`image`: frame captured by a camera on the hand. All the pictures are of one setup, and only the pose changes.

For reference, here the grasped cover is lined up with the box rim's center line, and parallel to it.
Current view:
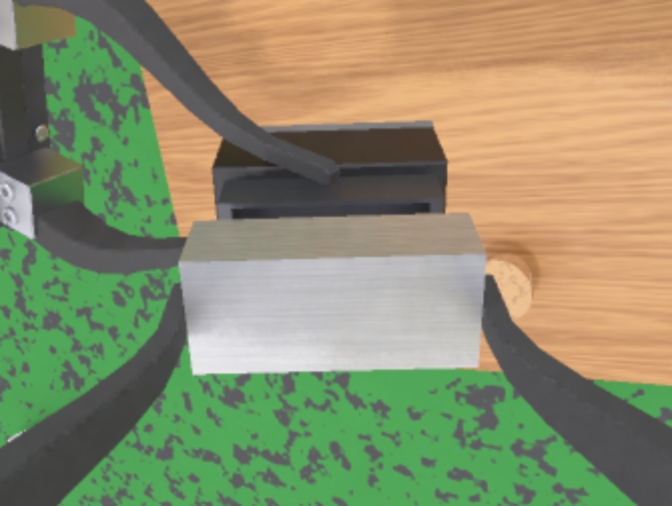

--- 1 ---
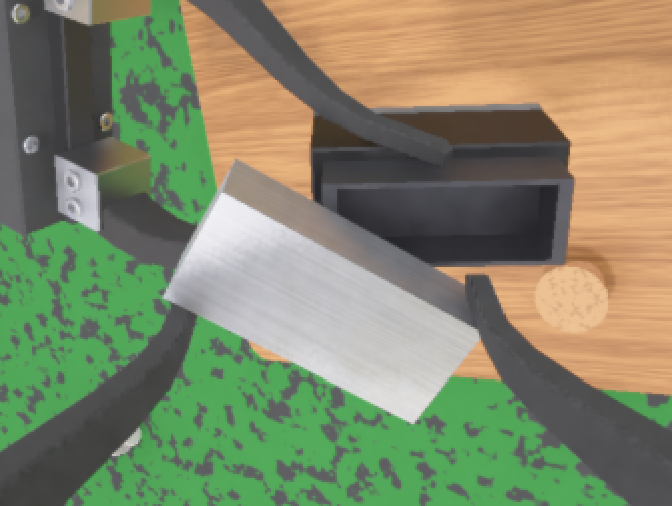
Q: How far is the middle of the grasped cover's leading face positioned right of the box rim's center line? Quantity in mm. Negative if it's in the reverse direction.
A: -24
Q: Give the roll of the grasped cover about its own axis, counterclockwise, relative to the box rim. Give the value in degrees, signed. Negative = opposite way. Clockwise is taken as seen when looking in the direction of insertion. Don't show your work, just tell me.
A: -31.9
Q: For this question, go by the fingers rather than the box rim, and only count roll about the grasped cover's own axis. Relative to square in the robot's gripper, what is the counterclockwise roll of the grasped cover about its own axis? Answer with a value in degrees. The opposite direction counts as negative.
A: -31.9
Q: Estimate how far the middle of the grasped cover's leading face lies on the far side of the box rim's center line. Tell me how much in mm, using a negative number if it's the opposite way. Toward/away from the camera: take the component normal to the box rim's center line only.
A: 6
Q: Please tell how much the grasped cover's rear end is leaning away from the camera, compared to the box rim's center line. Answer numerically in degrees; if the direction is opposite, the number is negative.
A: 0.7
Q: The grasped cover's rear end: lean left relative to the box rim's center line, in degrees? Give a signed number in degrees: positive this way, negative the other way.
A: 0.3
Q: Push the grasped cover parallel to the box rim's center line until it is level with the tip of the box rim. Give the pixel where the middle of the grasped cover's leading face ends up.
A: [326, 267]
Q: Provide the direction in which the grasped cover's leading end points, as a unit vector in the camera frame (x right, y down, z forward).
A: [0.04, -0.45, 0.89]

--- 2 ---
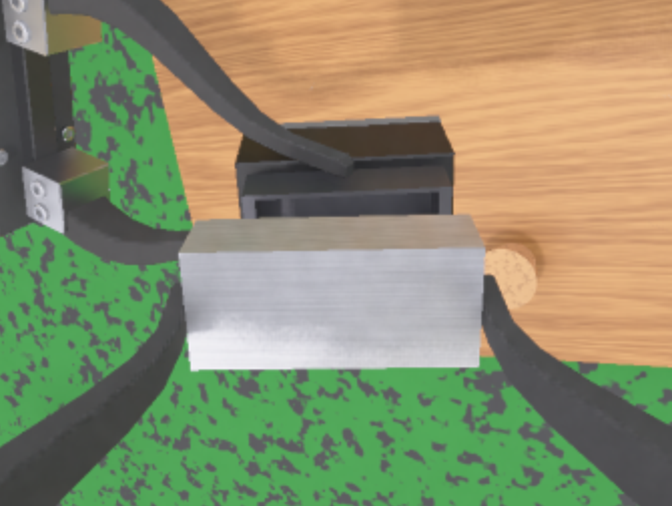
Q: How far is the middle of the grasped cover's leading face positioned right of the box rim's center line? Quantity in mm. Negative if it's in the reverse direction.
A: -3
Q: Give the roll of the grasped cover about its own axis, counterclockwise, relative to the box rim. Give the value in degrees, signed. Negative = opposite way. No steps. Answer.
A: -1.0
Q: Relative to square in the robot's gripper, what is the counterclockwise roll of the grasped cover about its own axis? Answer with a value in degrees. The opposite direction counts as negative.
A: -0.1
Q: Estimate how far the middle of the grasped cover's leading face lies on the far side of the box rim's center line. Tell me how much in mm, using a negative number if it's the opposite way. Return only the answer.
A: -3
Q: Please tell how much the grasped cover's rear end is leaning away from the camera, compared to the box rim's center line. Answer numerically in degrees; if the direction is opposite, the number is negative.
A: -4.7
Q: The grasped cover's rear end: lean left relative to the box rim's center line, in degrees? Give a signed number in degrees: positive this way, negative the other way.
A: 1.3
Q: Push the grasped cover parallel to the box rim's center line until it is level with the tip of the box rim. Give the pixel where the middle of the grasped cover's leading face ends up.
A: [331, 216]
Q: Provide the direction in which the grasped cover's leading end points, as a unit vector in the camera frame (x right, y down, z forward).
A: [0.04, -0.39, 0.92]

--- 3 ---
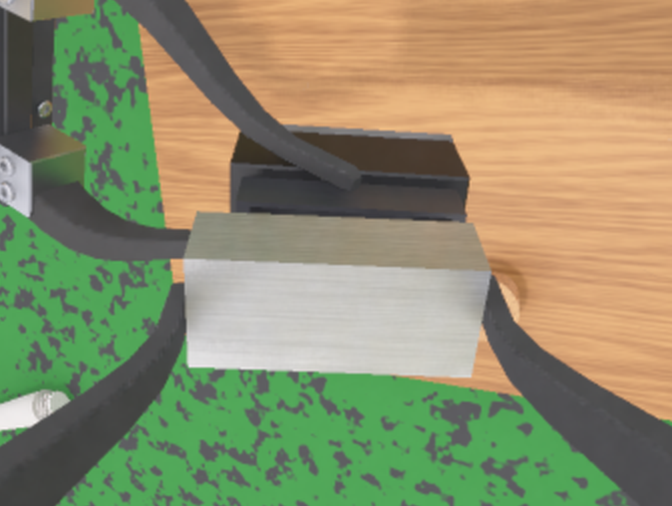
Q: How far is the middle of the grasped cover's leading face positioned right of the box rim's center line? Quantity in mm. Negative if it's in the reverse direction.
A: -3
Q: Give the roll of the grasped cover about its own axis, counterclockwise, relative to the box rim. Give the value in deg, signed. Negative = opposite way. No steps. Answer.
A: 0.8
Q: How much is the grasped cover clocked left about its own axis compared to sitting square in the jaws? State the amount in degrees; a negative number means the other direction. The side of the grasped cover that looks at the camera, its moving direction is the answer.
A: -4.8
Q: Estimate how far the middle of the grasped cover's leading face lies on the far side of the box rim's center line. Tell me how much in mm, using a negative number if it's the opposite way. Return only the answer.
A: 0
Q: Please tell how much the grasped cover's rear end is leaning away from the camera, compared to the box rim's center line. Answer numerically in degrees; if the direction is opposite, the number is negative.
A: 3.8
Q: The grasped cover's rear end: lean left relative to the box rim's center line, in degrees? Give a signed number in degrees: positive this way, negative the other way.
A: -0.3
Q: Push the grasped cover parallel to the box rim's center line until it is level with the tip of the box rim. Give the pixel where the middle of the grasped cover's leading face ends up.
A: [331, 246]
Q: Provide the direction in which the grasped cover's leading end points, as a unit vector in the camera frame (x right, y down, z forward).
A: [0.00, -0.52, 0.85]

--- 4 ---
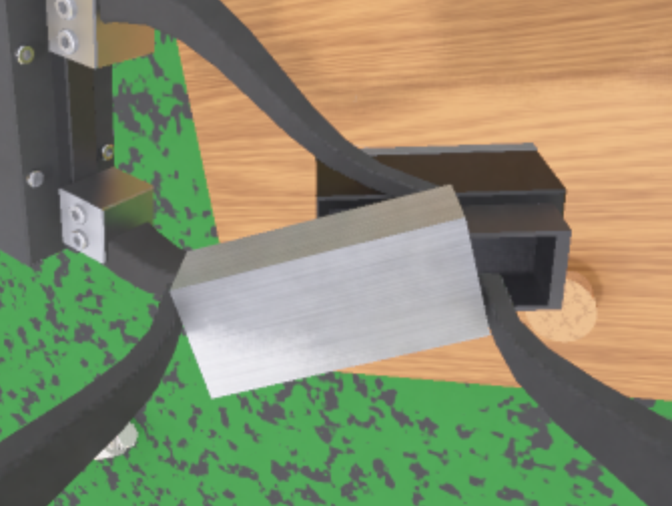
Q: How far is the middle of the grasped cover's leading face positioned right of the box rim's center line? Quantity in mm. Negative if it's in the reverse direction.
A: -22
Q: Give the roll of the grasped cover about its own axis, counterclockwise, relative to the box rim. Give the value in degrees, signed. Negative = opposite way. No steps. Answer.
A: 13.7
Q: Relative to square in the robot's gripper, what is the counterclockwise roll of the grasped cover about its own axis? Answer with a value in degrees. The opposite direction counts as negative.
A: 13.7
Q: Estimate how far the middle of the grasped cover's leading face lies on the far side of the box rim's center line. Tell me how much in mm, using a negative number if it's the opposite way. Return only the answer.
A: -6
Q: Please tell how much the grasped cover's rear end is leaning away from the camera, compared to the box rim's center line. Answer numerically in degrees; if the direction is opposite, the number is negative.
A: -3.1
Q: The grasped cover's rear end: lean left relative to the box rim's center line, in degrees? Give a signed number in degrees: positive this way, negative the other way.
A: 0.5
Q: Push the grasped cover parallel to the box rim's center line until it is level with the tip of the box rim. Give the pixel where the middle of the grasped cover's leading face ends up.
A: [331, 266]
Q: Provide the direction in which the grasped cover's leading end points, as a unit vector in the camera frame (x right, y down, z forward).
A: [0.03, -0.42, 0.91]

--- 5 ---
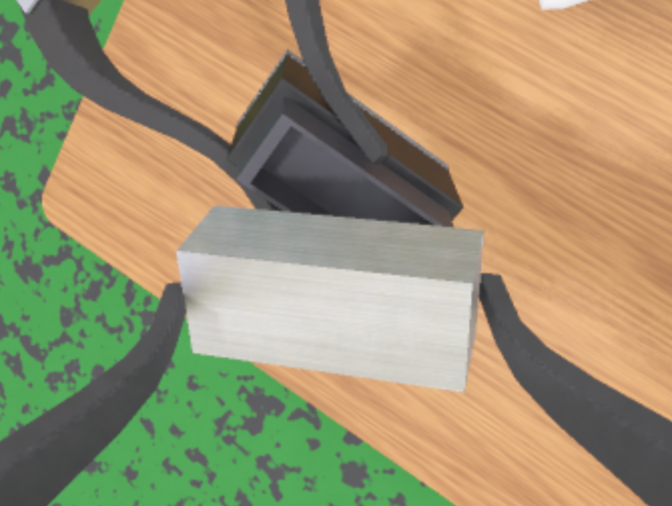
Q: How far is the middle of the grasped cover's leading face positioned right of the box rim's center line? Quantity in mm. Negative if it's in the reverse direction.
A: -2
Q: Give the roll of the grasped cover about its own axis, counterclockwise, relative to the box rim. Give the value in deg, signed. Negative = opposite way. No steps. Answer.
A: 37.5
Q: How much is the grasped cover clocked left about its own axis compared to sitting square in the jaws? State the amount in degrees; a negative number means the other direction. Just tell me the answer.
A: 0.7
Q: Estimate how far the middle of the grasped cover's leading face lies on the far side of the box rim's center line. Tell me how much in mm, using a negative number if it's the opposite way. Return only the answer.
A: 3
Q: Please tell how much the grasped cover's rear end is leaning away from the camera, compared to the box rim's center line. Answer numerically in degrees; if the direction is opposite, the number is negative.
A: 4.6
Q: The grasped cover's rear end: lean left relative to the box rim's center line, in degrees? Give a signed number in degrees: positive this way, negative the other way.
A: 16.0
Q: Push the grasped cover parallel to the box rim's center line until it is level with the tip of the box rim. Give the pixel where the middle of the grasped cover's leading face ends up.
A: [342, 223]
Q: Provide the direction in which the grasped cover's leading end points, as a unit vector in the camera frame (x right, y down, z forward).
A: [0.28, -0.53, 0.80]

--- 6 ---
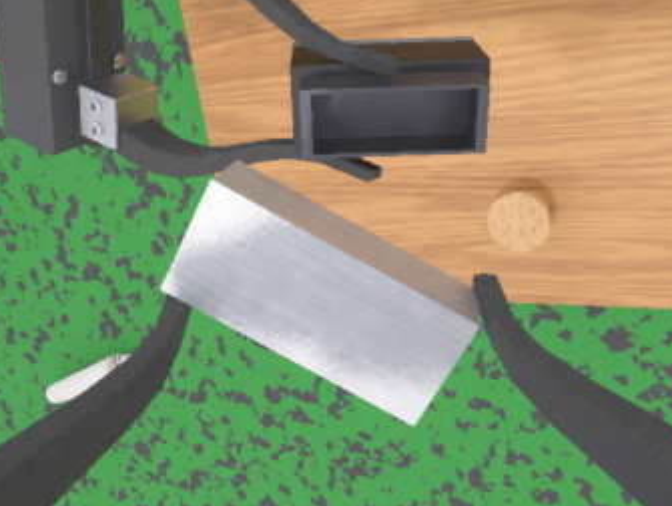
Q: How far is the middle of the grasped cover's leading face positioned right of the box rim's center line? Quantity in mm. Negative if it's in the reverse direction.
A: -18
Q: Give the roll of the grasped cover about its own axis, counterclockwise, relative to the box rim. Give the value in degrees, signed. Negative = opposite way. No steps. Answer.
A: -28.4
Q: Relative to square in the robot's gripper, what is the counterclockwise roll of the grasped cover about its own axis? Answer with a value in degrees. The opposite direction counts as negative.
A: -29.0
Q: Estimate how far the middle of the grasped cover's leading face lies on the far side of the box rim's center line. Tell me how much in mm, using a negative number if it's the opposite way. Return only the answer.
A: 11
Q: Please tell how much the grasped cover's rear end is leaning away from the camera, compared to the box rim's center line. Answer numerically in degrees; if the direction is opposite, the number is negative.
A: -9.0
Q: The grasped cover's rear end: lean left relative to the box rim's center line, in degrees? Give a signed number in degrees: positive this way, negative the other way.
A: 7.3
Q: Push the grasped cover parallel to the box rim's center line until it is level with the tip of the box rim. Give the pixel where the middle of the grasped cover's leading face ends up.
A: [328, 174]
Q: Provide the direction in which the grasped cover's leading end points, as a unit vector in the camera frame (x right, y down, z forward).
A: [0.16, -0.34, 0.93]
